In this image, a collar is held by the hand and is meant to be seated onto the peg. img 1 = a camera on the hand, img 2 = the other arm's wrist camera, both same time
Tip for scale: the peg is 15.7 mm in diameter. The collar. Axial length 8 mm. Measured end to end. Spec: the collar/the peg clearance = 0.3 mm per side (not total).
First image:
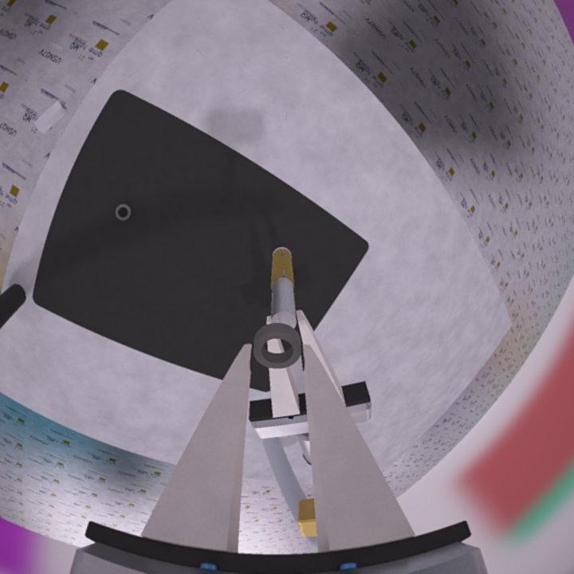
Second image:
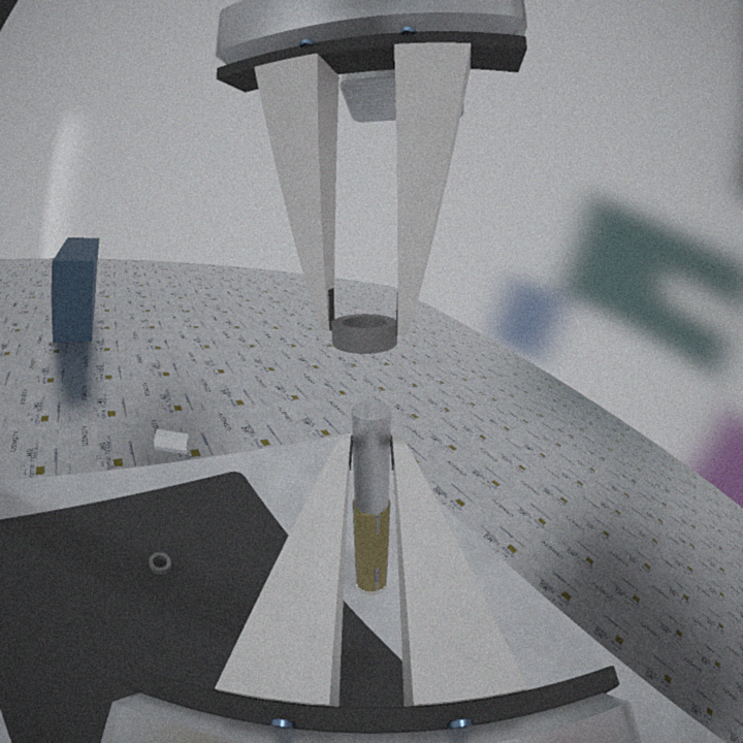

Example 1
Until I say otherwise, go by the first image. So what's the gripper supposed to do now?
Move the collar 3.6 mm right and 5.0 mm to the far side. Then slide it straight on.
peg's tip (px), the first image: (283, 322)
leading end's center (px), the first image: (277, 341)
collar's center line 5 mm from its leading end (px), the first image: (277, 347)
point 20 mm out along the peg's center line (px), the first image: (284, 342)
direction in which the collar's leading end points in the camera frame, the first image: [-0.03, -0.45, 0.89]
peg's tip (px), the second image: (371, 409)
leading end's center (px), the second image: (364, 343)
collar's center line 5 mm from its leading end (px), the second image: (364, 330)
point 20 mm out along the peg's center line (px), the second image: (371, 361)
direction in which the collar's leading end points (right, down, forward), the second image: [0.00, 0.92, 0.39]
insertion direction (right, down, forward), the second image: [0.00, 0.92, 0.39]
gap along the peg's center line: 25.2 mm
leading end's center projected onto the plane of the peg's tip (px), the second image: (365, 402)
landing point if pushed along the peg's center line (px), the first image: (277, 315)
